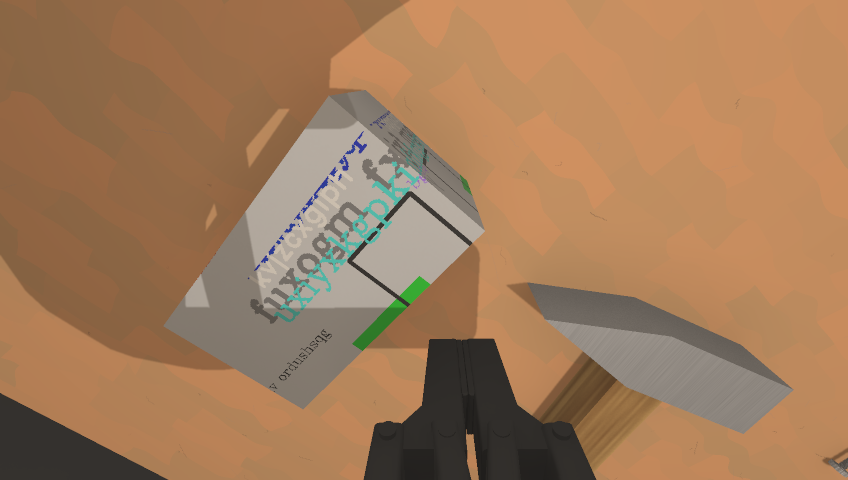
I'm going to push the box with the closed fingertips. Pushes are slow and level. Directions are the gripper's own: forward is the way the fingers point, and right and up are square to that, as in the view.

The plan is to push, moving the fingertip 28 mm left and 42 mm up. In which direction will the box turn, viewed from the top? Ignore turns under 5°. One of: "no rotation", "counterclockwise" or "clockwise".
counterclockwise
